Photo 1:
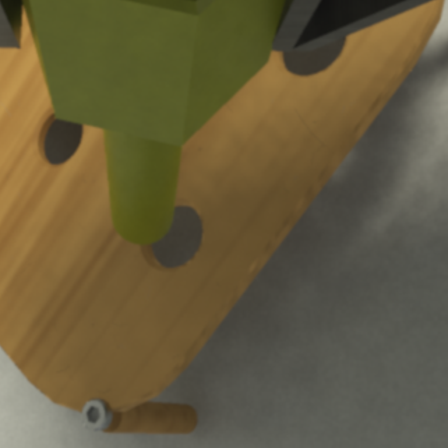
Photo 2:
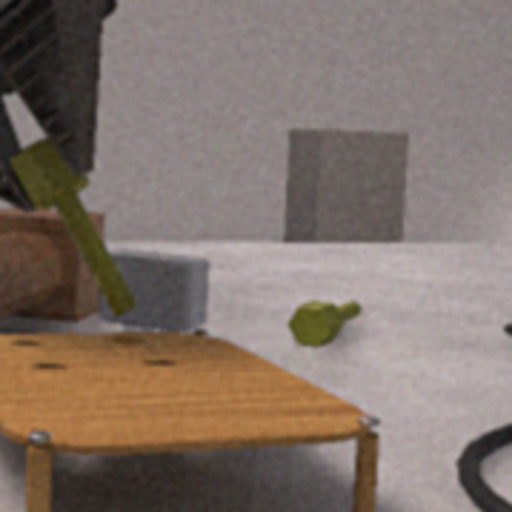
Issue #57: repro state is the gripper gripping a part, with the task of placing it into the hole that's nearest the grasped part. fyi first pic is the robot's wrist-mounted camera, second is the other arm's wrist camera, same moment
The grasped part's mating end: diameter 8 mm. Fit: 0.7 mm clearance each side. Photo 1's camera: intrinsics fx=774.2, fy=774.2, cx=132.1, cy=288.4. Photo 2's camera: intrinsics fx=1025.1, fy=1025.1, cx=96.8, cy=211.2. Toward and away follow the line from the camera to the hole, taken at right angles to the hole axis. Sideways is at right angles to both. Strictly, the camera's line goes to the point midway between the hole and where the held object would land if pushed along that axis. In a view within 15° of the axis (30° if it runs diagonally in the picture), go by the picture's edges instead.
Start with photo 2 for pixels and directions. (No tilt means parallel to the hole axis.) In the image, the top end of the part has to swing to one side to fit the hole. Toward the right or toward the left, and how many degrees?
Toward the right, 30.8°

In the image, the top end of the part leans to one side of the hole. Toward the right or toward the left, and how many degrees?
Toward the left, 30.8°

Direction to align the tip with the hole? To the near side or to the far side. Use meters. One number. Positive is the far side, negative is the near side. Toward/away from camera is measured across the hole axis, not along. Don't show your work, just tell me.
0.000

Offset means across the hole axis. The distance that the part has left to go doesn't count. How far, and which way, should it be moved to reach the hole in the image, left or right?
1 mm right

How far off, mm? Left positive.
1 mm

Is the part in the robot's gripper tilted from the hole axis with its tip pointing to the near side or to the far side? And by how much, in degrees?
near side, 14.9 degrees

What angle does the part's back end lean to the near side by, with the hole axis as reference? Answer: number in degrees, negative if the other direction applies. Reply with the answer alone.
-14.9
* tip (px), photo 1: (142, 215)
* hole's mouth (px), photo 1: (171, 234)
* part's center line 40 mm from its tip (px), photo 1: (144, 43)
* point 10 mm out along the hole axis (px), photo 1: (130, 217)
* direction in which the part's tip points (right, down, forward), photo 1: [0.01, 0.25, 0.97]
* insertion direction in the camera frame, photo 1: [0.56, 0.16, 0.81]
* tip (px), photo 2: (126, 311)
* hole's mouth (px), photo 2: (129, 340)
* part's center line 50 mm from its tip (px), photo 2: (50, 170)
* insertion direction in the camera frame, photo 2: [-0.04, 1.00, 0.08]
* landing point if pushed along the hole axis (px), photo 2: (125, 340)
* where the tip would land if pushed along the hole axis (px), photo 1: (177, 230)

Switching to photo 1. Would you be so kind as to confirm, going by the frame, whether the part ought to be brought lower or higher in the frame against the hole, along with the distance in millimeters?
Lower, 1 mm

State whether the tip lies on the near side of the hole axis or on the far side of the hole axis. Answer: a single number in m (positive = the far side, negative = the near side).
-0.001

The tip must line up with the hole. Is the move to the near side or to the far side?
far side
